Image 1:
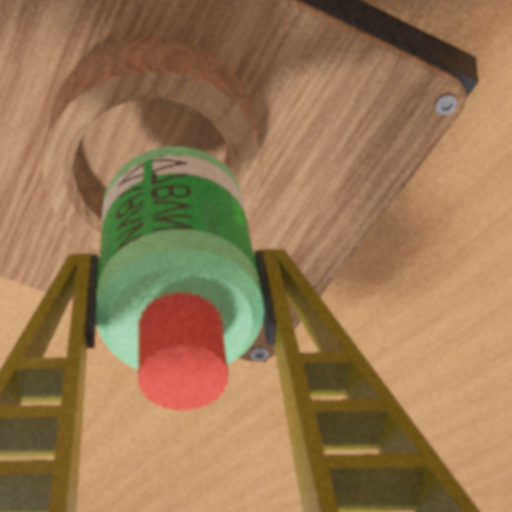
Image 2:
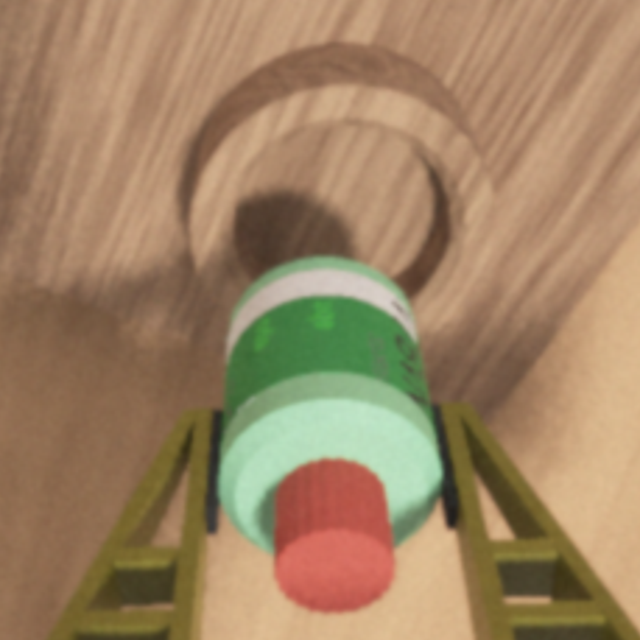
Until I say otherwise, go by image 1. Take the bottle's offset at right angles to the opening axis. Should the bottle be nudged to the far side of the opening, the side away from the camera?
Yes

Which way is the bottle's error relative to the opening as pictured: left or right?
Right
